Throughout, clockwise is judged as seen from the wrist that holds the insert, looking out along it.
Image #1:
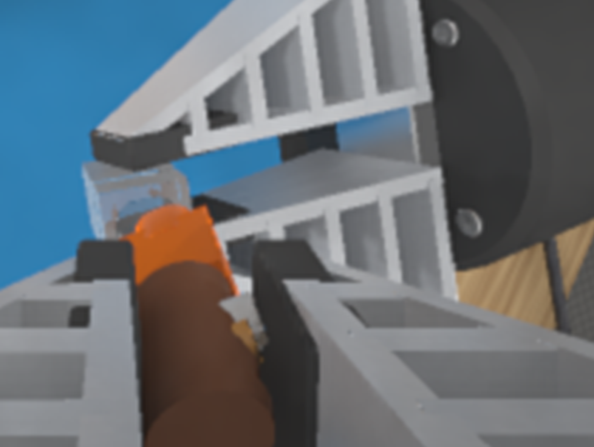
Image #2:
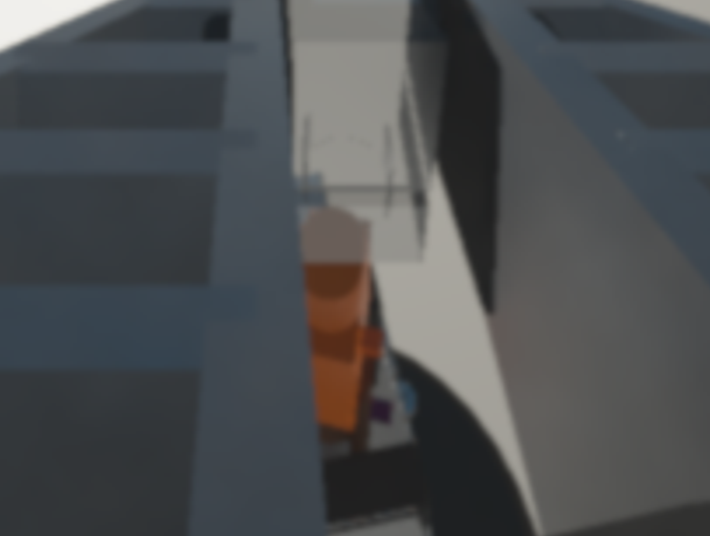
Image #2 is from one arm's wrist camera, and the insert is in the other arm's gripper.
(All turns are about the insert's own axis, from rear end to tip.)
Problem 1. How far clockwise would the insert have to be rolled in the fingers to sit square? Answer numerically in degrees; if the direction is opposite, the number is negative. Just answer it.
22

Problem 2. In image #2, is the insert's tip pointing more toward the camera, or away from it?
toward

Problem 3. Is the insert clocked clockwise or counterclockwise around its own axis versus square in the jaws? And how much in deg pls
counterclockwise, 22 deg
